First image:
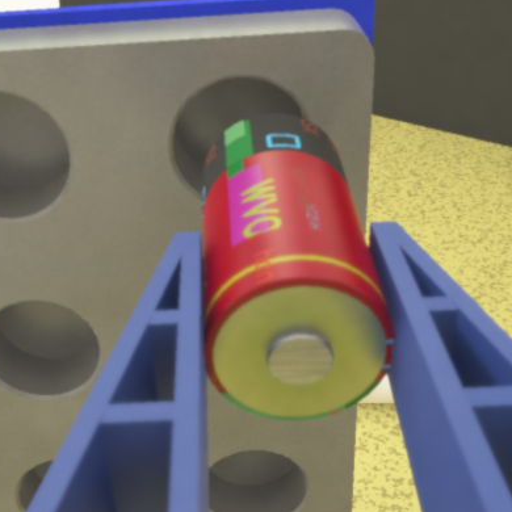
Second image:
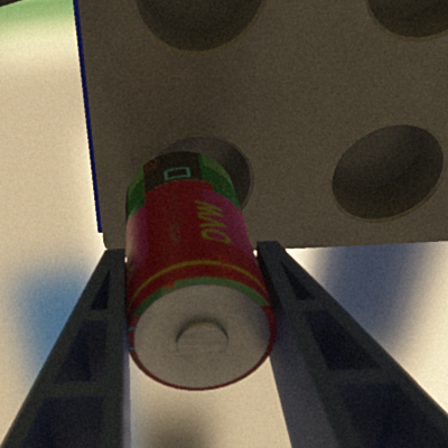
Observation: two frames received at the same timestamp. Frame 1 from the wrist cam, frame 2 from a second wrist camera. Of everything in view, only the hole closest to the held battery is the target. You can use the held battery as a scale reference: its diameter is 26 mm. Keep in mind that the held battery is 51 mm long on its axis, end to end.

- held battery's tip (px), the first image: (271, 176)
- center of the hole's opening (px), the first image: (241, 145)
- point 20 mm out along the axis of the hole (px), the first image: (246, 190)
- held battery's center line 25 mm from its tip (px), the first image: (283, 251)
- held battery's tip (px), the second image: (179, 200)
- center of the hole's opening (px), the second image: (197, 186)
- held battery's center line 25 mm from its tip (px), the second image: (188, 258)
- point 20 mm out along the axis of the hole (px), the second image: (205, 232)
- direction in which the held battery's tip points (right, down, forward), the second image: [0.00, -0.57, 0.82]
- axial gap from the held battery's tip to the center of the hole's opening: 9.9 mm
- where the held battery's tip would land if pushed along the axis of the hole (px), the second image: (177, 179)
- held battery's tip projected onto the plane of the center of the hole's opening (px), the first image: (267, 155)

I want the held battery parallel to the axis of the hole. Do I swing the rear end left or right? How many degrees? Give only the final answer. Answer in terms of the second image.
left, 1°

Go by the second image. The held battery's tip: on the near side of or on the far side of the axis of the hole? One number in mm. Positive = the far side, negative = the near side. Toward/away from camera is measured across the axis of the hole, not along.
-3.0

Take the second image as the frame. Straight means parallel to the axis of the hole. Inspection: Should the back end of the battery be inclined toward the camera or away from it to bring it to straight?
The back end should be inclined 4° away from the camera.
